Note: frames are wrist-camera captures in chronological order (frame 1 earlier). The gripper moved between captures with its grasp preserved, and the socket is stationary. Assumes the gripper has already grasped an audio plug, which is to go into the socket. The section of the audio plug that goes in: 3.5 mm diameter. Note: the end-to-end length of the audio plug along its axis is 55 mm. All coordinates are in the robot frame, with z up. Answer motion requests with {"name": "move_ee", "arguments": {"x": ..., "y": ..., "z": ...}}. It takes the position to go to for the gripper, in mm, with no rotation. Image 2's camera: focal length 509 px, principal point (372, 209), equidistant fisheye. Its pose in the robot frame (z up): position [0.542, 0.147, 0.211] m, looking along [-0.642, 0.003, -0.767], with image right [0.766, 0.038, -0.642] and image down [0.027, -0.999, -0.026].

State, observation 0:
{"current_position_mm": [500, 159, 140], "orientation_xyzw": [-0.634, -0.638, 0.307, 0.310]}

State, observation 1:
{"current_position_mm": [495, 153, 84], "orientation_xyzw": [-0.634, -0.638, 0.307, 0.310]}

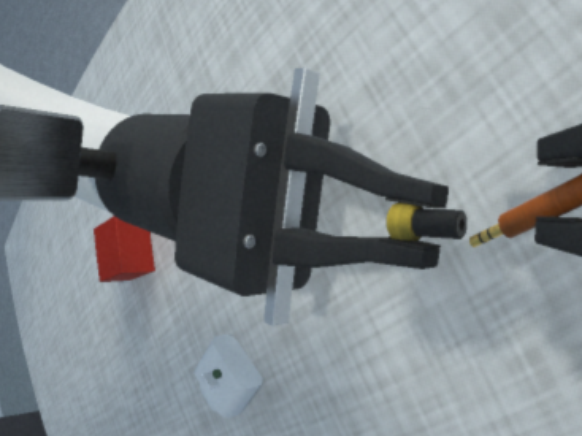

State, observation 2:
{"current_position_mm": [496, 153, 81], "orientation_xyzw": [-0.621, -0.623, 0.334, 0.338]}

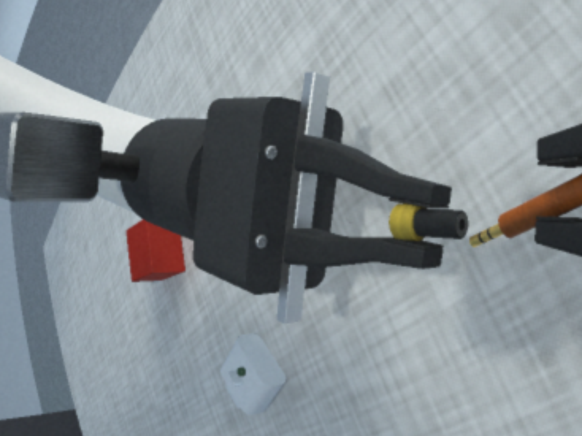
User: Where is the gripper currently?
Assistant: [496, 153, 81]

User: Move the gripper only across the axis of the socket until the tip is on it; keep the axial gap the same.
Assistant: {"name": "move_ee", "arguments": {"x": 496, "y": 158, "z": 82}}
